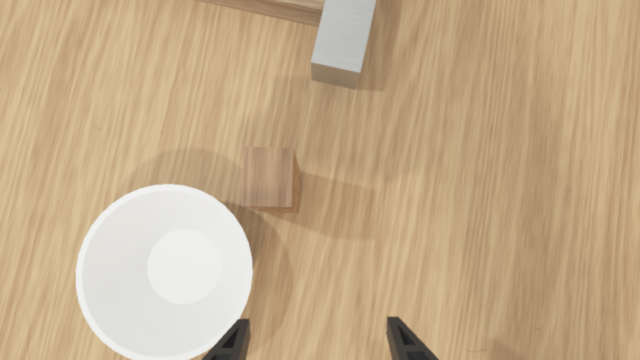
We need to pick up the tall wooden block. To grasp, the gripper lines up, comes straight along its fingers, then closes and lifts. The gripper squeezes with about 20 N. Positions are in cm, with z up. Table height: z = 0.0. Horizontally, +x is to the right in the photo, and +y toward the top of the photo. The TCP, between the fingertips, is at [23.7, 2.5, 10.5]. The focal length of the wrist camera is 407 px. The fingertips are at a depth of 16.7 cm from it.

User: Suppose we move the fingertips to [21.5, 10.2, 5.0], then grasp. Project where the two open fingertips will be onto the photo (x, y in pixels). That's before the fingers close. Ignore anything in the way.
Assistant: [229, 164] and [328, 163]

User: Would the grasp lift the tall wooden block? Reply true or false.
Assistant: true

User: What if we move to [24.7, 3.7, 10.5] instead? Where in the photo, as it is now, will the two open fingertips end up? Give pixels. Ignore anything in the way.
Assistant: [273, 297] and [408, 295]

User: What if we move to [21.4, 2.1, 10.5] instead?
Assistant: [191, 337] and [328, 335]

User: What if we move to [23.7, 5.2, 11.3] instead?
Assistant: [248, 263] and [388, 261]

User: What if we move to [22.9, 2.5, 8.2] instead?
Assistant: [239, 315] and [359, 313]
